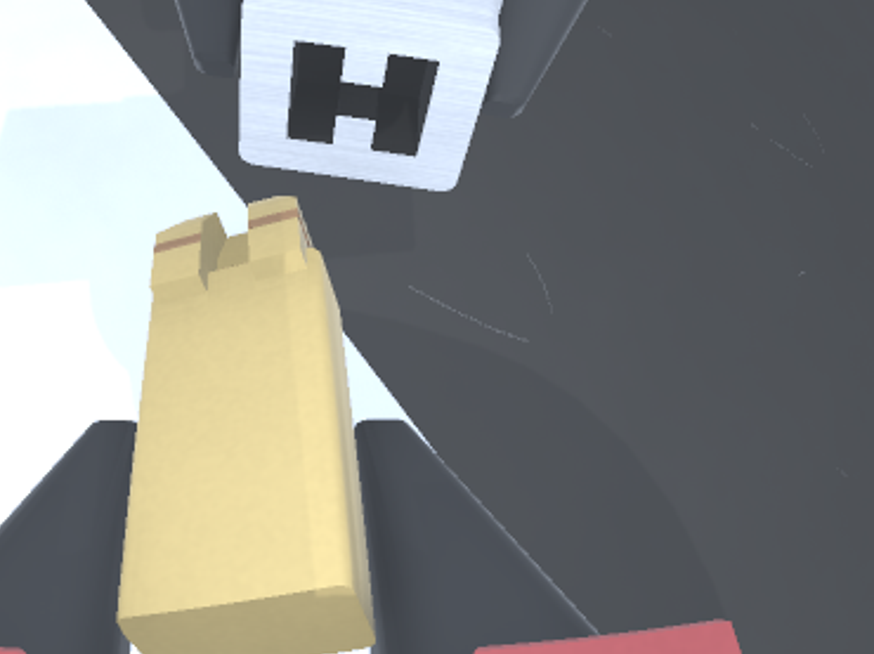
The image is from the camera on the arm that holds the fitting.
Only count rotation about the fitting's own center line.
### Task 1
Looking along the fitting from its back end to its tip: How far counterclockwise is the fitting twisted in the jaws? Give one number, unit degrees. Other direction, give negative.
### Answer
17
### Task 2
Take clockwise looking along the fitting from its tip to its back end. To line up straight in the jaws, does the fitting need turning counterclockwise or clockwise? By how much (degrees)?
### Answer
17° counterclockwise
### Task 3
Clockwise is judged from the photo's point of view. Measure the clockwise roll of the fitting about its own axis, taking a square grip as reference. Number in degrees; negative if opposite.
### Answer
-17
